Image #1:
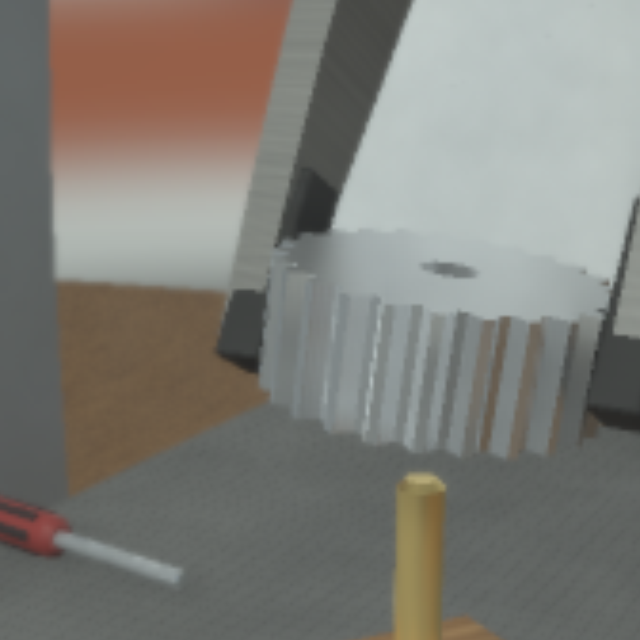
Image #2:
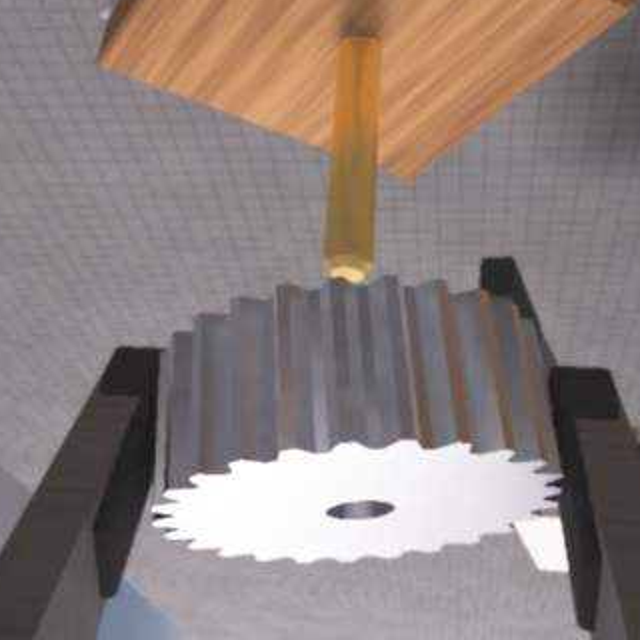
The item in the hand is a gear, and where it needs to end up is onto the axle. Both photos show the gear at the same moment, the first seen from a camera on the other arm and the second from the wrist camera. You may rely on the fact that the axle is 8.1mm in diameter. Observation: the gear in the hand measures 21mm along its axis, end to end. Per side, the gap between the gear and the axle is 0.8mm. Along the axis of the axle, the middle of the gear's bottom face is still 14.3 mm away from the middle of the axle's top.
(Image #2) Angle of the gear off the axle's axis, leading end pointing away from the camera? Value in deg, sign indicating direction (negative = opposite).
0
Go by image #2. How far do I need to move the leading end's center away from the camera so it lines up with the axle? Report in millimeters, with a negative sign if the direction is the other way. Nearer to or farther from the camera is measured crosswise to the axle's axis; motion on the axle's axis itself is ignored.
1
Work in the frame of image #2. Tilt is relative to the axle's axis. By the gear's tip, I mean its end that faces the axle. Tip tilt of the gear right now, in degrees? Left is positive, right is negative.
+7°
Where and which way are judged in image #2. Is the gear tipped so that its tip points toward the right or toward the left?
Its tip points toward the left.
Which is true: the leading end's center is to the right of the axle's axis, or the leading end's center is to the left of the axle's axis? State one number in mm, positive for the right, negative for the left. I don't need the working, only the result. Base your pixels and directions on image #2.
1
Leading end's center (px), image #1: (431, 393)
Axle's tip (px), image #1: (421, 478)
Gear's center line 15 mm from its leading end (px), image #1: (445, 304)
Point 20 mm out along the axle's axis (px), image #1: (424, 359)
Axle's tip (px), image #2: (347, 274)
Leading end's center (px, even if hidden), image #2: (348, 361)
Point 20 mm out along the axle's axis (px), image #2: (339, 401)
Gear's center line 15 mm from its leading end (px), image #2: (356, 466)
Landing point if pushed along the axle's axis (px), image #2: (353, 272)
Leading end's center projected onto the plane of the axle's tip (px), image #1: (429, 478)
